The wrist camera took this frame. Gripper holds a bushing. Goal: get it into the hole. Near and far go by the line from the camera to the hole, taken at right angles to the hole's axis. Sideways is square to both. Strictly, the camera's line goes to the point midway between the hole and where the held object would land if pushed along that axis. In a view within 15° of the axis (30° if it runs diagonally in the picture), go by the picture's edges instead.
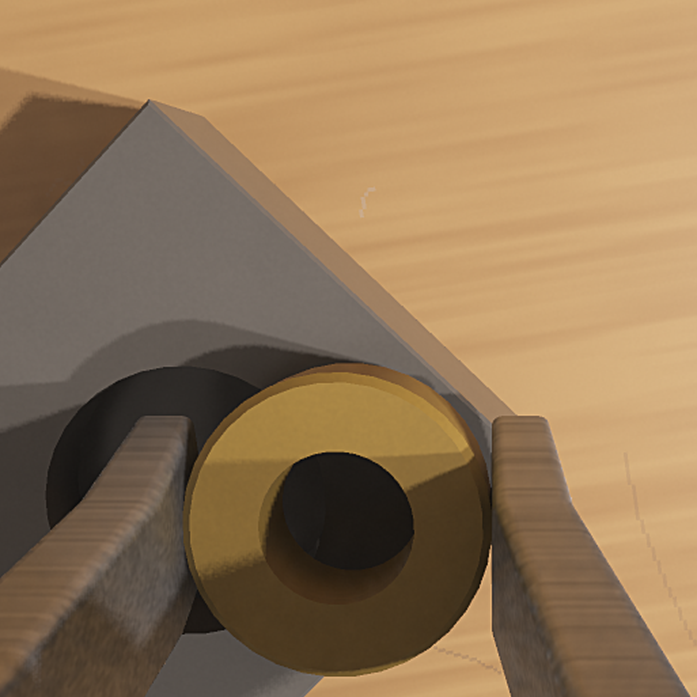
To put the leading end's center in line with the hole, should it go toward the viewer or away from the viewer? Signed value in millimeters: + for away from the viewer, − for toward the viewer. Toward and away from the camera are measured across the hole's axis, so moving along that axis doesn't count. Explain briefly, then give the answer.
Leading end at [352, 502], hole at [186, 503]
Gap along the axis ≈ 2.7 mm
Pushed straight in, it lands at [353, 496]
Its miss has a component of 82.7 px toward the viewer
Scale that way ≈ 6.98 px/mm
Offset = 82.7 / 6.98 = 11.8 mm
Final answer: 11.8

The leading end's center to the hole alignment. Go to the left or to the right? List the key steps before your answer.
Leading end at [352, 502], hole at [186, 503]
Gap along the axis ≈ 2.7 mm
Pushed straight in, it lands at [353, 496]
Its miss has a component of 143.7 px to the right
Scale that way ≈ 7.26 px/mm
Offset = 143.7 / 7.26 = 19.8 mm
Final answer: left
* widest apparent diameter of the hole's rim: 281 px
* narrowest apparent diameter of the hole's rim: 264 px
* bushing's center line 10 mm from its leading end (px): [343, 517]
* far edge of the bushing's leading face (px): [286, 620]
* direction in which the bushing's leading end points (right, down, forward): [0.00, -0.09, 1.00]
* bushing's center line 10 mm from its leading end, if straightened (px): [346, 523]
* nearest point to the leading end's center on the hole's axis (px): [182, 508]
